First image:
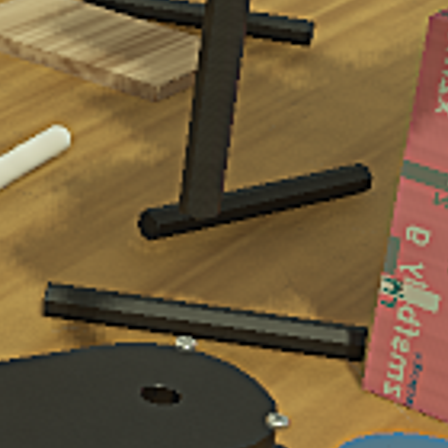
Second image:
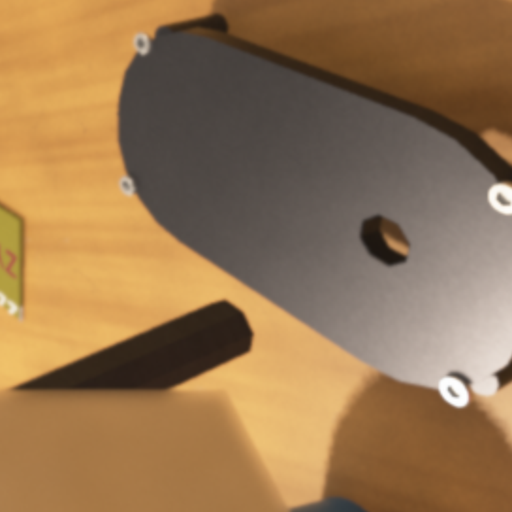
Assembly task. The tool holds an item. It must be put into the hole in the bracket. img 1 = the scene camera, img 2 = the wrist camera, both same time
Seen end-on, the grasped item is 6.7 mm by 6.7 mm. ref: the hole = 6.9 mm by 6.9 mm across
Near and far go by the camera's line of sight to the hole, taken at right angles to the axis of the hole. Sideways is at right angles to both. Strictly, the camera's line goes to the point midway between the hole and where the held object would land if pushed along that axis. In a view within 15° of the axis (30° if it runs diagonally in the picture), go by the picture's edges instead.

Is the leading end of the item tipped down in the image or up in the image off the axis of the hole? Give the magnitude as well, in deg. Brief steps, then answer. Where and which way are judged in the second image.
Leading end at (232, 326)
20 mm back along its center line: (113, 379)
If it were straight, that would be at (113, 379)
The difference has a component of 0.0 px down in the image
At about 9.53 px/mm, that's 0.0 / 9.53 = 0.0 mm
Its rear end leans asin(0.0 / 20) = 0° that way
=> 0 degrees

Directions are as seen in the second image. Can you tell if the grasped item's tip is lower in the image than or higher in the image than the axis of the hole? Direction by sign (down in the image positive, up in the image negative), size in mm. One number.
2.1

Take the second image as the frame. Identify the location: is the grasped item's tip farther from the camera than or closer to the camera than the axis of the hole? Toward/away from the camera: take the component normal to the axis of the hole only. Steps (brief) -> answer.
The second image: leading end at (232, 326), hole at (383, 240)
The first image: leading end at (198, 211), hole at (160, 394)
Let g be the gap along the axis, d the offset away from the second image's camera, and s the offset downward in the second image
s ≈ 2.1 mm
In the second image it looks 20.8 mm out along the axis: 0.63 g + 0.78 d - 0.01 s = 20.8
In the first image it looks 31.5 mm out along the axis: 0.88 g - 0.46 d - 0.04 s = 31.5
Solving: g = 35.0 mm, d = -1.6 mm
=> closer
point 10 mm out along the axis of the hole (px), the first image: (167, 344)
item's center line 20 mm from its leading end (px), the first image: (214, 101)
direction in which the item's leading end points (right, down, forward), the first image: [-0.06, 0.89, 0.45]
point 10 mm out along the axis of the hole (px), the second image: (340, 259)
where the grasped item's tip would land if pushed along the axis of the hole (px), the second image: (400, 250)
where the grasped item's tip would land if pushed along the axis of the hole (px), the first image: (173, 392)

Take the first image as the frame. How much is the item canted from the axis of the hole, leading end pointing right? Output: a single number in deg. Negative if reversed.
0
